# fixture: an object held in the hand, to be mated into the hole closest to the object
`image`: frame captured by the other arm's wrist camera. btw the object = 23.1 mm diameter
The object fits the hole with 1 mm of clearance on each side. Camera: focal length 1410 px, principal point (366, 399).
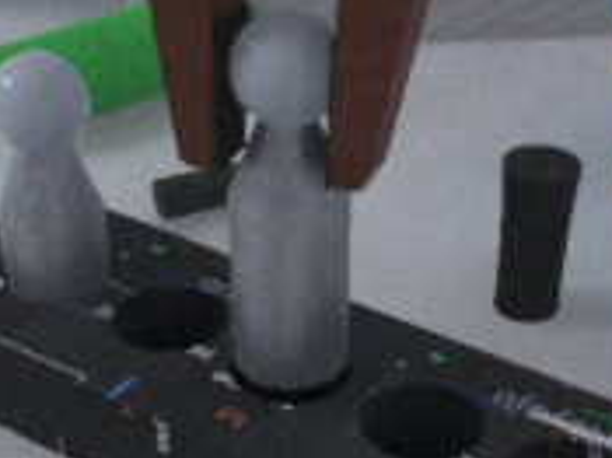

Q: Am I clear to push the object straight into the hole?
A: Yes. It's lined up and straight, so guide it straight in.
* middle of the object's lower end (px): (291, 357)
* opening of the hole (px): (290, 367)
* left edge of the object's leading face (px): (236, 357)
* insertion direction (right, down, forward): [-0.03, 0.79, 0.61]
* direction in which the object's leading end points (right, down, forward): [-0.02, 0.80, 0.60]
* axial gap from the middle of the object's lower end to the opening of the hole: 3 mm
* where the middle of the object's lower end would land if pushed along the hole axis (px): (291, 368)
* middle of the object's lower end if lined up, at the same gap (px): (290, 355)
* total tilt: 0.7°
